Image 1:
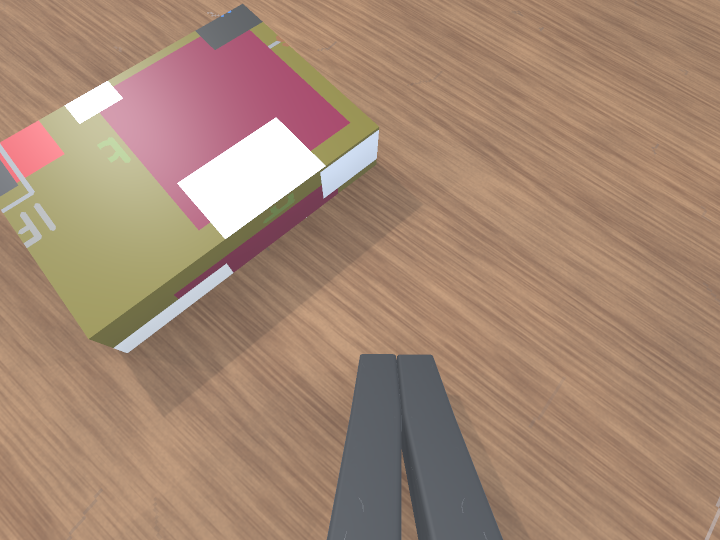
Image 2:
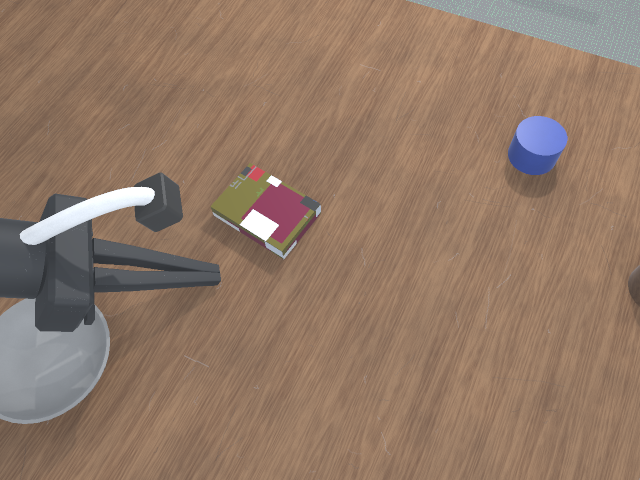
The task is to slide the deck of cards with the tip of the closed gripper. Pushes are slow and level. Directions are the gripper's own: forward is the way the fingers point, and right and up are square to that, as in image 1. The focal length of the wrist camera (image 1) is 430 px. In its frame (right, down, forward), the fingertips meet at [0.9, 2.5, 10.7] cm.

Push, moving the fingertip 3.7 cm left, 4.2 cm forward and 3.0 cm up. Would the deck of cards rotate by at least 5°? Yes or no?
Yes

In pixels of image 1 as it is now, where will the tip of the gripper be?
[264, 187]

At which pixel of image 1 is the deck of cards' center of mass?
[190, 162]
